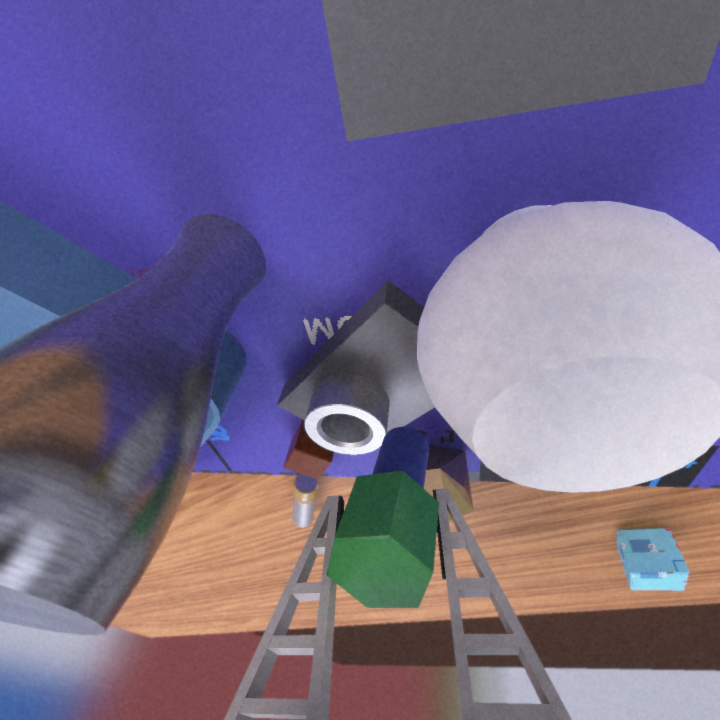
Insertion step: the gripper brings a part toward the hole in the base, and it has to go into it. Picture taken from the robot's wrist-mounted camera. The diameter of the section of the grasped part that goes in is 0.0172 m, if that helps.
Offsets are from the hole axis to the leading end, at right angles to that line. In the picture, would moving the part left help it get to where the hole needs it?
Yes
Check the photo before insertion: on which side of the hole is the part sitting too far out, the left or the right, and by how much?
The right, 23.5 mm
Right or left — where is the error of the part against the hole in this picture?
Right
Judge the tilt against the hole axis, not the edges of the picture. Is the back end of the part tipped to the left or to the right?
left
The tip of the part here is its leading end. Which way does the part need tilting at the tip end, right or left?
Left
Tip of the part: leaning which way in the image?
Right
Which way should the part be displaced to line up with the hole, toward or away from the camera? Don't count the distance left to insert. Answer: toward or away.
away
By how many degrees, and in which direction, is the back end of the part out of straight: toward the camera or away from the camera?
18°, toward the camera
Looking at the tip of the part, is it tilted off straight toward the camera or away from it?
Away
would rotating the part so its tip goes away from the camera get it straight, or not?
no
